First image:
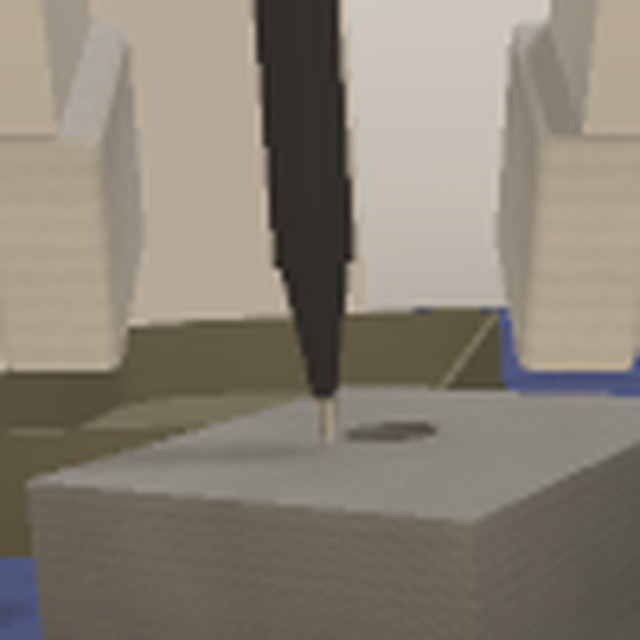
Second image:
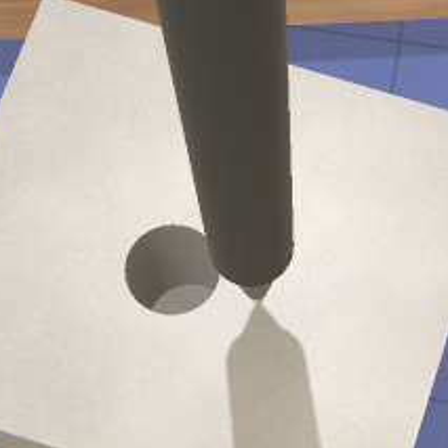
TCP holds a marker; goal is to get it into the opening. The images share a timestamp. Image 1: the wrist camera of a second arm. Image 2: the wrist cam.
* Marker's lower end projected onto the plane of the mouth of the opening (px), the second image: (258, 303)
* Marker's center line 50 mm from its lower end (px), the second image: (245, 198)
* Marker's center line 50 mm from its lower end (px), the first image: (305, 134)

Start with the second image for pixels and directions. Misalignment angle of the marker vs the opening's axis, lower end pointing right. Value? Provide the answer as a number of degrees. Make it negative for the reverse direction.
0
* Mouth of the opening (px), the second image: (172, 269)
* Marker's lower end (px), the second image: (257, 301)

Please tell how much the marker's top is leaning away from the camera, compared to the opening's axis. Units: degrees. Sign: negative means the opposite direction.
0

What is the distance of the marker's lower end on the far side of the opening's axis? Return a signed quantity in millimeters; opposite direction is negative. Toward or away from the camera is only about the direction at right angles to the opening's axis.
-10

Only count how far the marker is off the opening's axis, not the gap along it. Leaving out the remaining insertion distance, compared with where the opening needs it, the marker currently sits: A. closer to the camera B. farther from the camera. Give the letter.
A
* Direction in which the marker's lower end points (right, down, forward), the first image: [0.07, 0.99, 0.16]
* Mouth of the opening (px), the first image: (390, 431)
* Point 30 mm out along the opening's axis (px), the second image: (153, 210)
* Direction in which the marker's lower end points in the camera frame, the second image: [-0.02, 0.27, 0.96]
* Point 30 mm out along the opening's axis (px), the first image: (378, 258)
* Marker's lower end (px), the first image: (327, 442)
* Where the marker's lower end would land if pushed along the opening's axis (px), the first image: (328, 450)
